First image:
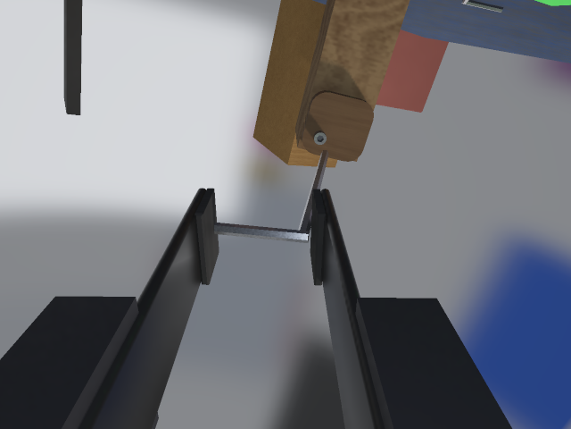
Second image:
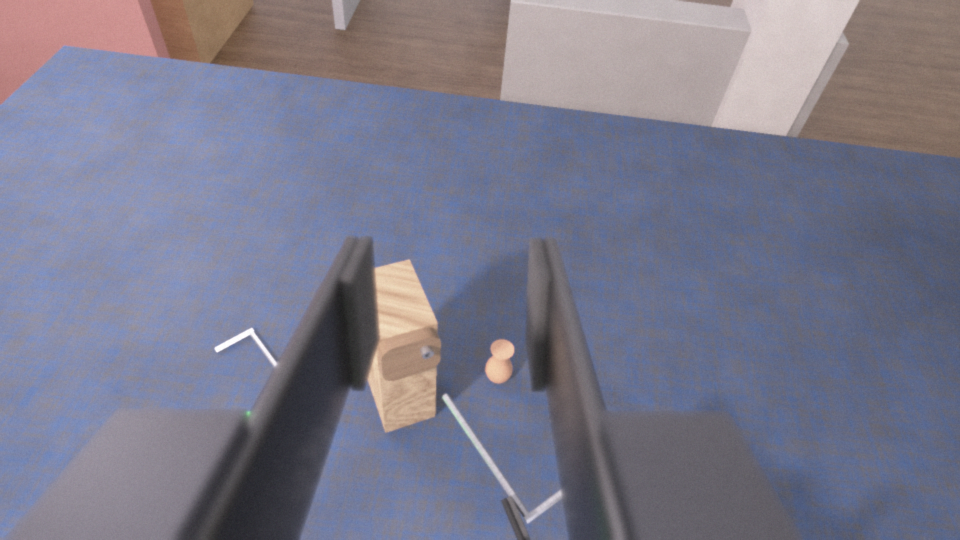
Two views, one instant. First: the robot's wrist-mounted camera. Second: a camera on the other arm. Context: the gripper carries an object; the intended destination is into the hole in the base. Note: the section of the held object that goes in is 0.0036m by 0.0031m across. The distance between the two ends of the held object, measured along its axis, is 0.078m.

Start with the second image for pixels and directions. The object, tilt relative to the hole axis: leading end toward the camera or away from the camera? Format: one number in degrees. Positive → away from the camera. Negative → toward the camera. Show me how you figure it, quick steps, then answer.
If it were straight, the object would be seen about 63° from end-on
It's seen about 61° from end-on
Its back end leans 63 - 61 = 2° toward the camera, so its leading end points away from the camera
Answer: 2
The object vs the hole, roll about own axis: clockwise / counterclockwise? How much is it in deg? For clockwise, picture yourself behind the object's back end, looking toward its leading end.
Hard to tell from this view: somewhere between 5° clockwise and 31° counterclockwise. A closer look or another angle would help.
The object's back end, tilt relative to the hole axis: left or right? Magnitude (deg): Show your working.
Leading end at (444, 395)
50 mm back along its center line: (497, 471)
If it were straight, that would be at (481, 482)
The difference has a component of 19.0 px right
At about 2.11 px/mm, that's 19.0 / 2.11 = 9.0 mm
Its back end leans asin(9.0 / 50) = 10° that way, so its leading end points left
Answer: Right, 10°
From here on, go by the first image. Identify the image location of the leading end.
(325, 153)
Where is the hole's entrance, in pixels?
(320, 138)
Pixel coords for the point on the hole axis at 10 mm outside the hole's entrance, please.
(322, 143)
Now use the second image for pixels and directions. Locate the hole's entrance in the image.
(428, 355)
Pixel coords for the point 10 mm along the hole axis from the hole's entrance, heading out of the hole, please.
(434, 369)
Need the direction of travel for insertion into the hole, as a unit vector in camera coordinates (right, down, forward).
[-0.38, -0.72, 0.57]
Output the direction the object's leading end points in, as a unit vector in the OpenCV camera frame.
[-0.53, -0.61, 0.58]
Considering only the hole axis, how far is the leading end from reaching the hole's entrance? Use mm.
26.7 mm
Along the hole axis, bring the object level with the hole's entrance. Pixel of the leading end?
(428, 355)
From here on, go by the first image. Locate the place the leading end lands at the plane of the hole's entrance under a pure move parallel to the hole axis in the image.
(320, 138)
